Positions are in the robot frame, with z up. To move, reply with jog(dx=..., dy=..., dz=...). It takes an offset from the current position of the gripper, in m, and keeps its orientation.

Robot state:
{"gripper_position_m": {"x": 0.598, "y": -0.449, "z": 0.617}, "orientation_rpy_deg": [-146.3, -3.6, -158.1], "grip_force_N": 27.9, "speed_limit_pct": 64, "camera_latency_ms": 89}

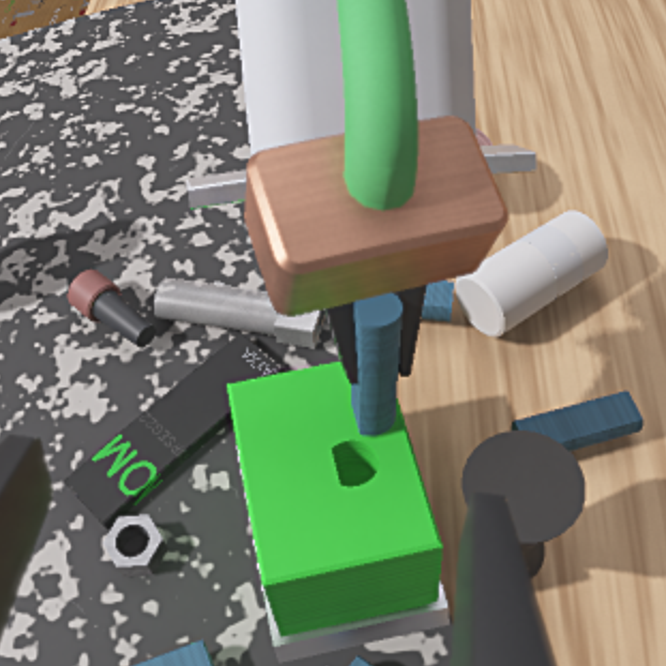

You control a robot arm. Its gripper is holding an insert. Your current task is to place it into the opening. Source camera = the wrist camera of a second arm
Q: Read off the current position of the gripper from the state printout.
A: {"x": 0.598, "y": -0.449, "z": 0.617}
